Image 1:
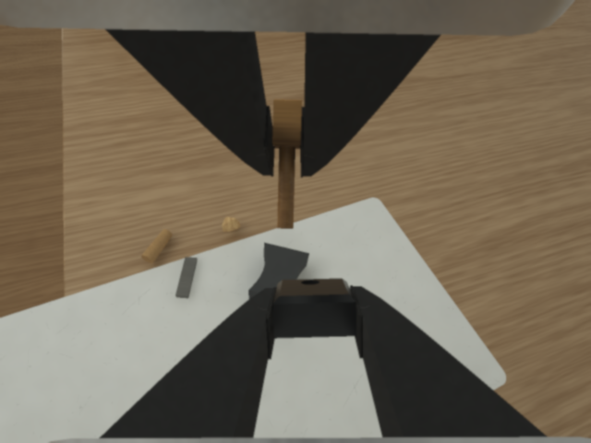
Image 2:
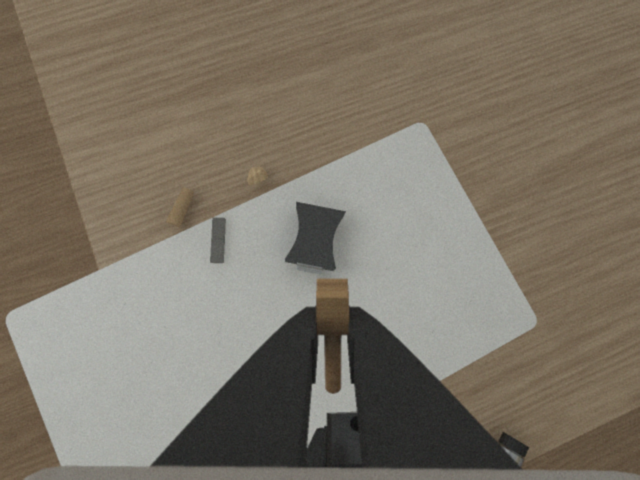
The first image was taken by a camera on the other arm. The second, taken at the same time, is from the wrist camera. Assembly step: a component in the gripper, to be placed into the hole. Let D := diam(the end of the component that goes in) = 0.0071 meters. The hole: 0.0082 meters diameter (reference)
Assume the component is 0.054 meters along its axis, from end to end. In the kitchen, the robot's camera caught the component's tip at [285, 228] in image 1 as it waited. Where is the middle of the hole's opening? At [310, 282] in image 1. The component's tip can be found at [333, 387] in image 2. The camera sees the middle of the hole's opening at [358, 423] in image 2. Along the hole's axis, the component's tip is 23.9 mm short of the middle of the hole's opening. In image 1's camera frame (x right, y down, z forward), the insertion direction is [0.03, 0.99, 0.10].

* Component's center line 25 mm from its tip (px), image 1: [286, 170]
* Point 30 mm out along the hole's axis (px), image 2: [356, 380]
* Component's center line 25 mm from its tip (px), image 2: [332, 344]
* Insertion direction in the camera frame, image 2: [0.08, 0.85, 0.53]
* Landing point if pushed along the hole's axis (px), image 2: [336, 420]
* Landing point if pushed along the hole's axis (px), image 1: [287, 281]
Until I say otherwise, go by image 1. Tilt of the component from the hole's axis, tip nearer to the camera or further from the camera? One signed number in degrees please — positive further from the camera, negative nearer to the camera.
-2
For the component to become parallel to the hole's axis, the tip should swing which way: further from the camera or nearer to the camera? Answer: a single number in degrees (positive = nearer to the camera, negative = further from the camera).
-2
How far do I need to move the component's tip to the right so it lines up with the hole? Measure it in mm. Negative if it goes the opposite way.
10
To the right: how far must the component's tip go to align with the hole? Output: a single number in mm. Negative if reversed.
10
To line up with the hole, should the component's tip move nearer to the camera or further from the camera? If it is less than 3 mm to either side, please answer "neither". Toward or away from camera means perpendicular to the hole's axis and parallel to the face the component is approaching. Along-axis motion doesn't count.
neither
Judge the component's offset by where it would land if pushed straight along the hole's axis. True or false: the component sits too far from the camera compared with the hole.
True
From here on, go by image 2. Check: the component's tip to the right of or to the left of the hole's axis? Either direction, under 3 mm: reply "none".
Left
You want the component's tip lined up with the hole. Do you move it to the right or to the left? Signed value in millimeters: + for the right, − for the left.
10
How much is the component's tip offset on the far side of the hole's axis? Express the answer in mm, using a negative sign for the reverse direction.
2
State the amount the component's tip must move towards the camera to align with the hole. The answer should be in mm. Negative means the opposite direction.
2
